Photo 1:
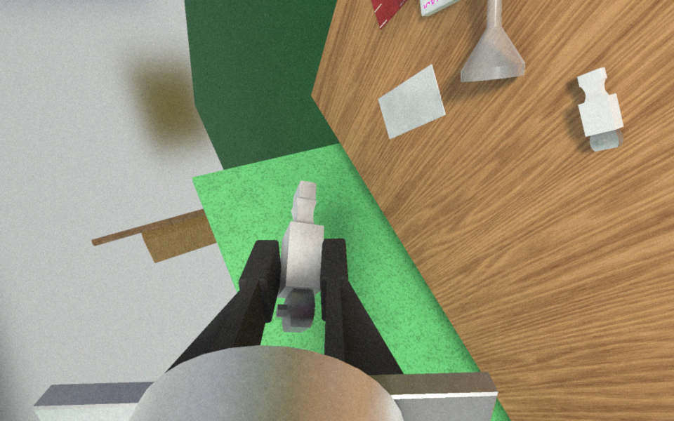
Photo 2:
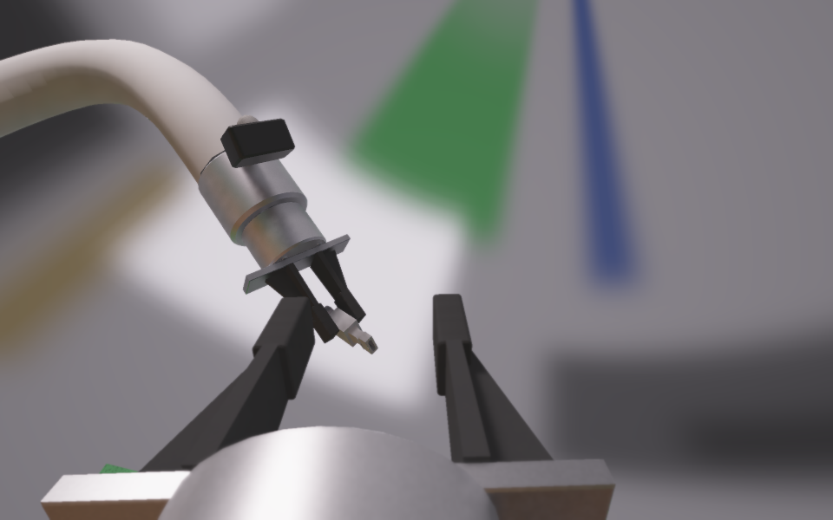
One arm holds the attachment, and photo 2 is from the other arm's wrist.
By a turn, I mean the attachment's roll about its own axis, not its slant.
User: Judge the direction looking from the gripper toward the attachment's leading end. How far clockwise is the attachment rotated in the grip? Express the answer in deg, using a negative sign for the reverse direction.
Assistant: 18
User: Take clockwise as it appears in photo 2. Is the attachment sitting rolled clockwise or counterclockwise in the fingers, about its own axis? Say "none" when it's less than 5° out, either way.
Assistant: counterclockwise
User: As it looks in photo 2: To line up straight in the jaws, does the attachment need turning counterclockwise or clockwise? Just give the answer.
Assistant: clockwise
